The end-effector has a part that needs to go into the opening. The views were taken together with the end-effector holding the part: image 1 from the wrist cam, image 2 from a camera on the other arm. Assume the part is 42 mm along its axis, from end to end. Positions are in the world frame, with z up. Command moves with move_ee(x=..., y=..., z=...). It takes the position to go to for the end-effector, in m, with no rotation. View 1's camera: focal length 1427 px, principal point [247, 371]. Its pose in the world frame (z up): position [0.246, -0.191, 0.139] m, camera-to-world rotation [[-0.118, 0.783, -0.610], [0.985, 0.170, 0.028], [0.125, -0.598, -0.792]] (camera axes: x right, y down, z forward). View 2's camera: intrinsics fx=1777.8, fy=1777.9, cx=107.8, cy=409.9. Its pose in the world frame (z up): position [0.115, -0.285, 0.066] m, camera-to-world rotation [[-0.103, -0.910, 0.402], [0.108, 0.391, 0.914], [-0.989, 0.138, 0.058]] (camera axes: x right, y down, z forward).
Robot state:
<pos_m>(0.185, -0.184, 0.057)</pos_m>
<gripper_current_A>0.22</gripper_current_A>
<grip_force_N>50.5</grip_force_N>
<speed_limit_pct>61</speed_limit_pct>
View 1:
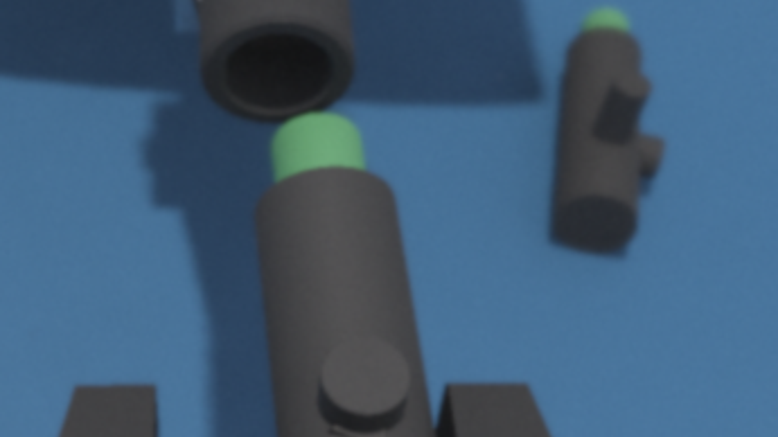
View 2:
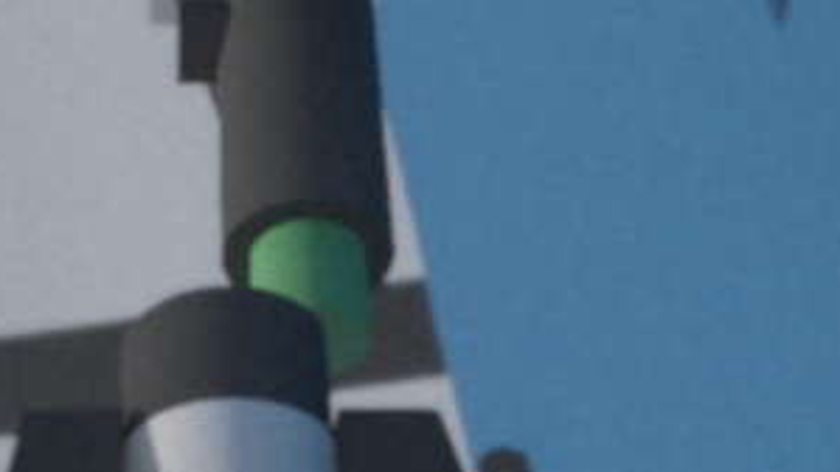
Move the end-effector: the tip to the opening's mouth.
move_ee(x=0.184, y=-0.188, z=0.062)
